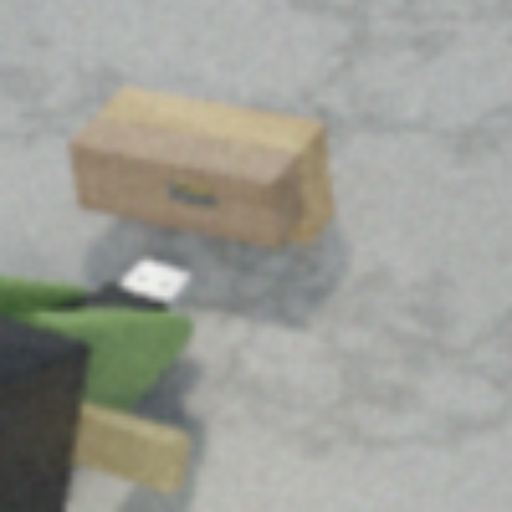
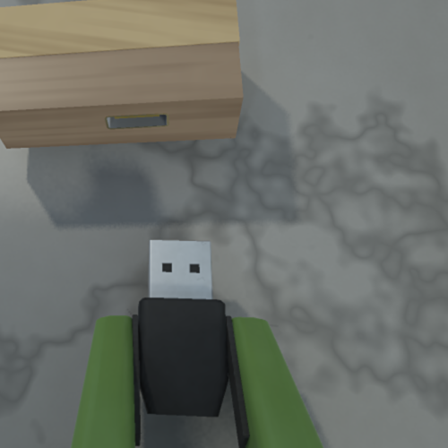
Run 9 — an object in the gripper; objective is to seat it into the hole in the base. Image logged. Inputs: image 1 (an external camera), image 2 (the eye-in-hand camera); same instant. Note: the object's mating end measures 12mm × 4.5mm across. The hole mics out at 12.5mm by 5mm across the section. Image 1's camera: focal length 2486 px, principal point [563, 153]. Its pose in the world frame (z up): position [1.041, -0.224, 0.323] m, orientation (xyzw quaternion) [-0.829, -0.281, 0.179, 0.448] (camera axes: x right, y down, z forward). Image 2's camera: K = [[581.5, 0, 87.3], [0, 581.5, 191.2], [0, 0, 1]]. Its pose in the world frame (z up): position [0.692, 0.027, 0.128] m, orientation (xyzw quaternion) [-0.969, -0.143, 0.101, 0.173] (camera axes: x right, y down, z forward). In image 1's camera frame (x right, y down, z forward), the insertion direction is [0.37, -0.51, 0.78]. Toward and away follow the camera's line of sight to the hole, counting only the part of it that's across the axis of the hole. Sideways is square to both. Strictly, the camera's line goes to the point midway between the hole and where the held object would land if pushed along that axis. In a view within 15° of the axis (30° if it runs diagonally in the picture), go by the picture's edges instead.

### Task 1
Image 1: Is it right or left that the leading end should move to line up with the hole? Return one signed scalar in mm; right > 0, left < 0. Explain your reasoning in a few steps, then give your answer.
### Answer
Leading end at [167, 276], hole at [192, 195]
Gap along the axis ≈ 26.1 mm
Pushed straight in, it lands at [224, 212]
Its miss has a component of 35.9 px right
Scale that way ≈ 4.42 px/mm
Offset = 35.9 / 4.42 = 8.1 mm
Answer: -8.1
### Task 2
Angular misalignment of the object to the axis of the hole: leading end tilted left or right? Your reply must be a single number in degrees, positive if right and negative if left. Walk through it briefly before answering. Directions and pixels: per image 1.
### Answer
Leading end at [167, 276]
10 mm back along its center line: [143, 301]
If it were straight, that would be at [144, 301]
The difference has a component of 0.7 px left
At about 4.66 px/mm, that's 0.7 / 4.66 = 0.2 mm
Its rear end leans asin(0.2 / 10) = 1° that way, so its leading end points right
Answer: 1
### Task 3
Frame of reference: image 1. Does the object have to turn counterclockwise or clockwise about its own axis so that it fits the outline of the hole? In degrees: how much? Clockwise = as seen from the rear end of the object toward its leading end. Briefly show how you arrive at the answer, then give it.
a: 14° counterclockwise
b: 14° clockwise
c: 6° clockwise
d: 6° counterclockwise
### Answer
Across its leading end, its midline runs from [143, 268] to [191, 283]
Matched to the hole, that would run from [143, 270] to [191, 281]
So it's rolled about 6° clockwise
Answer: d
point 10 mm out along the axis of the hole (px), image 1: [170, 218]
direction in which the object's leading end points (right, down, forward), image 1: [0.39, -0.51, 0.77]
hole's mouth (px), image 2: [137, 121]
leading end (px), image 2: [179, 242]
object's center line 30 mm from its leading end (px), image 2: [181, 402]
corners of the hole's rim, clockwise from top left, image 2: [106, 117], [166, 114], [166, 125], [109, 128]
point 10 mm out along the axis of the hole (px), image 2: [137, 164]
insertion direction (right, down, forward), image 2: [0.02, -0.93, 0.37]
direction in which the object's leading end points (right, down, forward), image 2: [0.04, -0.93, 0.36]
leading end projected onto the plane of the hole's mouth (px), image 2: [174, 126]
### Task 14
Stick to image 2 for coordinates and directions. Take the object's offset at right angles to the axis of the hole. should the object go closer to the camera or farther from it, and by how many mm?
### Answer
closer to the camera, 3.0 mm
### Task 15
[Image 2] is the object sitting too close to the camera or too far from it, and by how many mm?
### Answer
too far from the camera, 3.0 mm
